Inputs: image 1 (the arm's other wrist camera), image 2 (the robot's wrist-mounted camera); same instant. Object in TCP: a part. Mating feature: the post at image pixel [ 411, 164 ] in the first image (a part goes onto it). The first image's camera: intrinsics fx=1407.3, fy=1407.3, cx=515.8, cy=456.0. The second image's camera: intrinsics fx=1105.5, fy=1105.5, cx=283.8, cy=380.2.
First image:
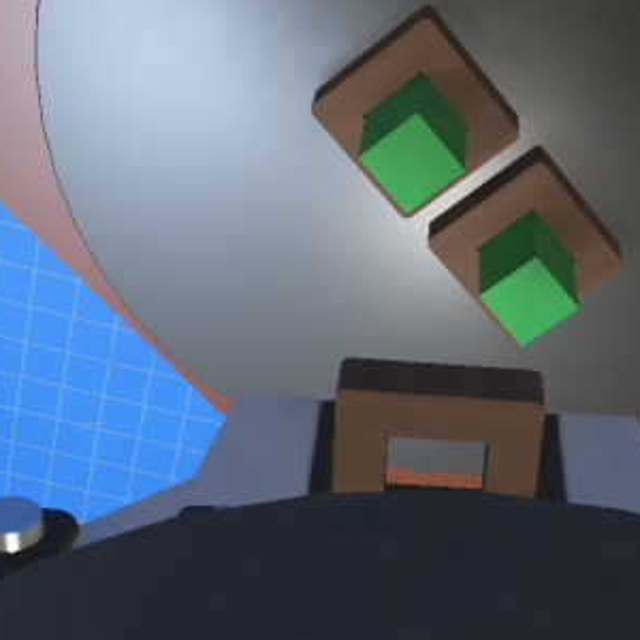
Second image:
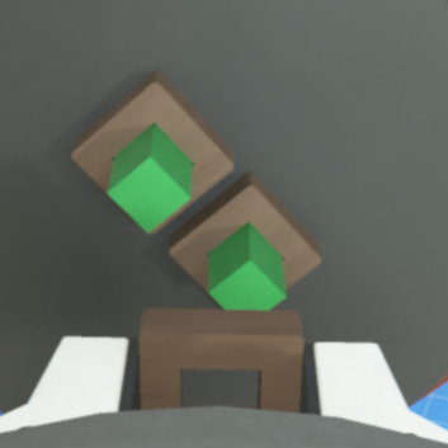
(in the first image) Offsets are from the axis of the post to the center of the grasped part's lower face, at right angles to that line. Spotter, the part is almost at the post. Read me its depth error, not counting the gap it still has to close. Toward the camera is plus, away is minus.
-11 mm

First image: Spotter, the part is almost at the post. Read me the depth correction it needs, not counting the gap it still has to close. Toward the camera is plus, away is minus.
+11 mm

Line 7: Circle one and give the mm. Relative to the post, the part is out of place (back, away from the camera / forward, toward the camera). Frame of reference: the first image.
Back, away from the camera, 11 mm

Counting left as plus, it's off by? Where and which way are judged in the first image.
-4 mm

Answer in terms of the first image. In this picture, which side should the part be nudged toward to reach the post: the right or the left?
It should be nudged toward the left.

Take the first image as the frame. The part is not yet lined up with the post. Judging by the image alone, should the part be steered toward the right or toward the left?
Toward the left
